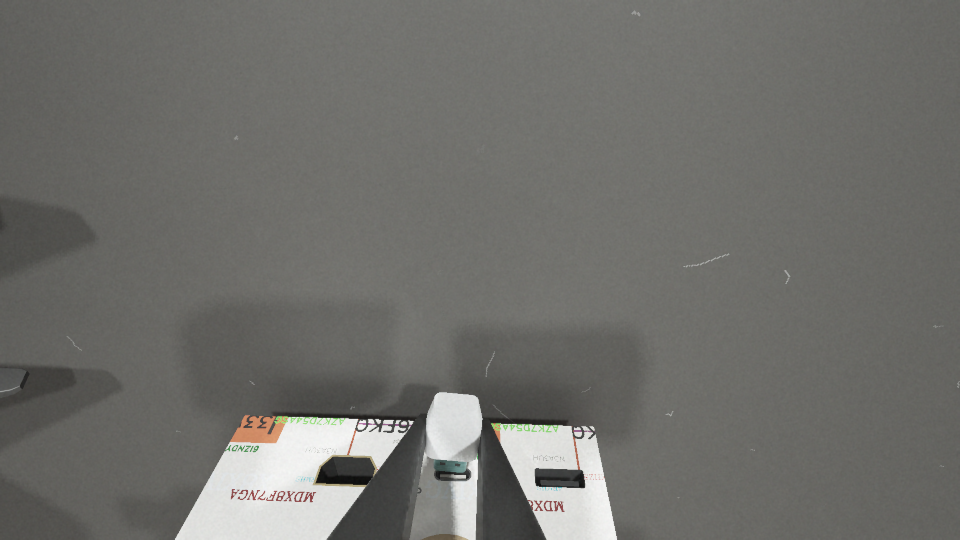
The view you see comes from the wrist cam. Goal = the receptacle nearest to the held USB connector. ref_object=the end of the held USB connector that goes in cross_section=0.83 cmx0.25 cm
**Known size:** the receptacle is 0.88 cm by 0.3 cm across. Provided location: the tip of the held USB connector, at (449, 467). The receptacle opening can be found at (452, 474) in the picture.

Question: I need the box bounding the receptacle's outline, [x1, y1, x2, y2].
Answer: [435, 468, 469, 480]
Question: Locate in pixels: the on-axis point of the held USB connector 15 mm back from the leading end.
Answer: (453, 429)
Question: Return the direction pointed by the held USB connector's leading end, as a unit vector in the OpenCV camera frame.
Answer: [-0.09, 0.83, 0.55]
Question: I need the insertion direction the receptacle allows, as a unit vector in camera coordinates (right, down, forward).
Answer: [-0.01, 0.83, 0.55]
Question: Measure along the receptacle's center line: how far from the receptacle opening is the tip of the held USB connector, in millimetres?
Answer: 2.9 mm
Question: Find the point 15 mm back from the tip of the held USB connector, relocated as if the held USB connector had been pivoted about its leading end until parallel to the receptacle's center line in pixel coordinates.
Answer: (447, 429)
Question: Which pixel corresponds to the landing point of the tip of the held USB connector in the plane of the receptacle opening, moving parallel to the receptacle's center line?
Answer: (450, 474)
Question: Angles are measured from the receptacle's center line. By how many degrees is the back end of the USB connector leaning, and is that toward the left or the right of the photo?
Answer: 5°, toward the right.
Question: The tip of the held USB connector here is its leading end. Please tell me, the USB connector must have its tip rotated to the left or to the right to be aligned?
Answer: To the right.
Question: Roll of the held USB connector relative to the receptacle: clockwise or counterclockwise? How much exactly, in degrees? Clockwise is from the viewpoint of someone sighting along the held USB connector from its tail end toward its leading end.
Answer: 0°
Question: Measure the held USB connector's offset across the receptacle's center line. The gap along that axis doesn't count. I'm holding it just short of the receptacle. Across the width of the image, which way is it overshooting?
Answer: To the left.
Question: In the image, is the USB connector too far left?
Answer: Yes
